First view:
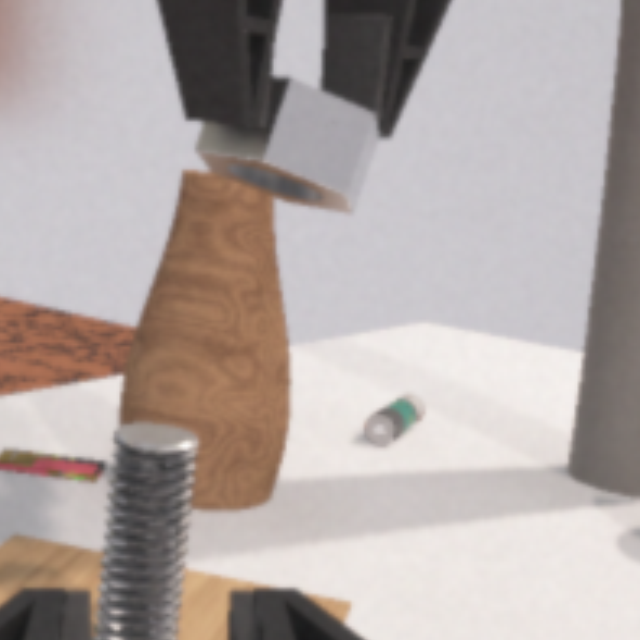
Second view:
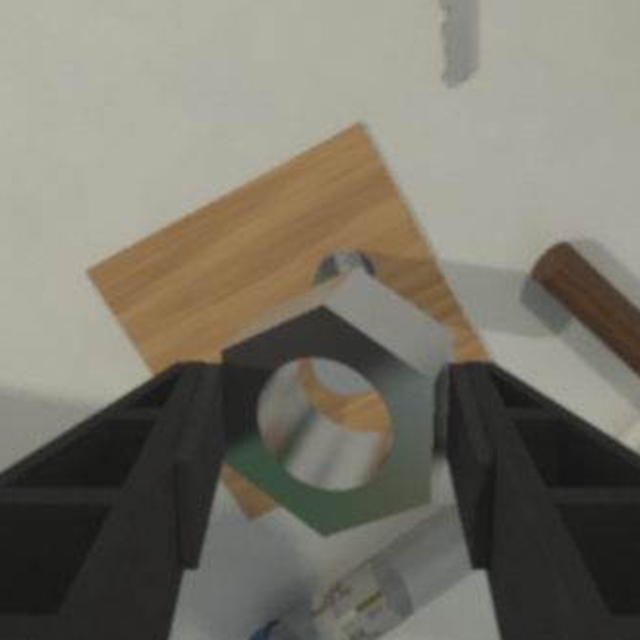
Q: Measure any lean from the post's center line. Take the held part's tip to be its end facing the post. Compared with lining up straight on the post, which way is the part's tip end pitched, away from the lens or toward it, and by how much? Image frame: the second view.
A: Away from the lens, 2.0°
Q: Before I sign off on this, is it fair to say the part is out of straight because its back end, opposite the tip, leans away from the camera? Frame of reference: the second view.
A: No
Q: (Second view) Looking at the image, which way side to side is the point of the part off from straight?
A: Right
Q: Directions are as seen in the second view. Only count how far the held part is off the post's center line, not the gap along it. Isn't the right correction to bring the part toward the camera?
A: No
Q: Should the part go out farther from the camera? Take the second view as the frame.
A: Yes
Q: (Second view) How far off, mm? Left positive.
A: -1.5 mm
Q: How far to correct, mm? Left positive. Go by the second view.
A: 1.5 mm
